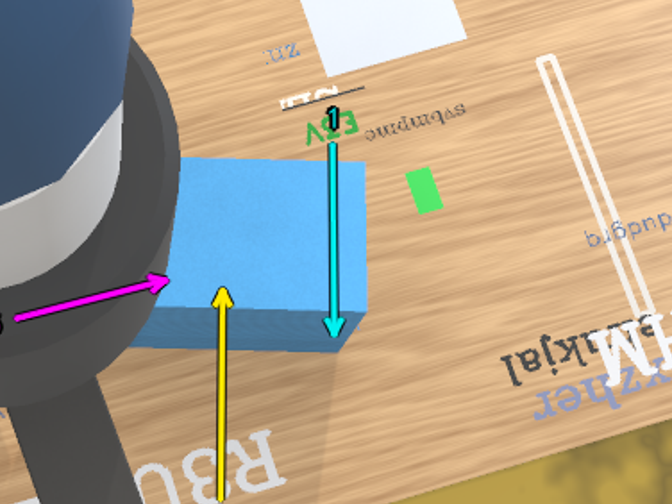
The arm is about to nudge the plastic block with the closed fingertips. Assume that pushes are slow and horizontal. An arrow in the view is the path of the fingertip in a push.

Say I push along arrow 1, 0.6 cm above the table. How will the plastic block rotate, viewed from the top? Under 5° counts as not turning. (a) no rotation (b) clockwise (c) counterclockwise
b
